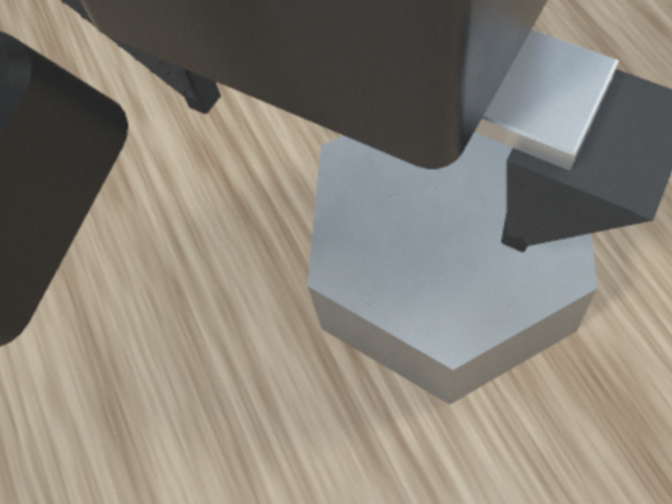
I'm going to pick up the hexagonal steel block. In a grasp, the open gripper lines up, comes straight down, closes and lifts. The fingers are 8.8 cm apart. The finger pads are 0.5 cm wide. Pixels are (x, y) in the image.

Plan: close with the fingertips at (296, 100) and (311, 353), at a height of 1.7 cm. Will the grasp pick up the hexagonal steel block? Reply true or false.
false
